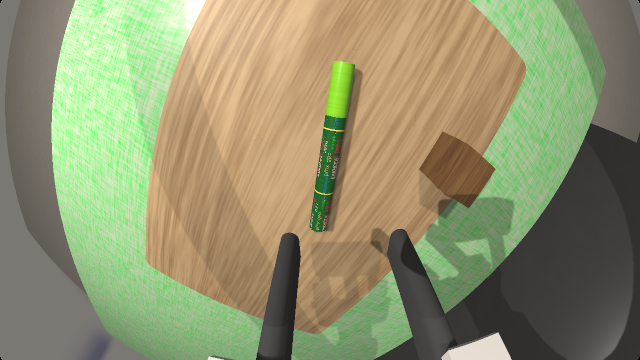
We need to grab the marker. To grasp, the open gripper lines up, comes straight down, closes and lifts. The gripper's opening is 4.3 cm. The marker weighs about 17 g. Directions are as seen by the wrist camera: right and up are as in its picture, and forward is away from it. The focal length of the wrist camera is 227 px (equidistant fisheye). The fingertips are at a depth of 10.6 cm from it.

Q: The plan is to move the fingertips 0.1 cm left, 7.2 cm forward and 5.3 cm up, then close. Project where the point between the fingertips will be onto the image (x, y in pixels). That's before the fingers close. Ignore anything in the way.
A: (334, 152)

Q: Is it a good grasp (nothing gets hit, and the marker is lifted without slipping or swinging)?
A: Yes.

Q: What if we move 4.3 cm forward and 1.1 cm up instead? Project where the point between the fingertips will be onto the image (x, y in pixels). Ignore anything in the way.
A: (338, 211)

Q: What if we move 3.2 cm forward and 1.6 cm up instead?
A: (339, 205)
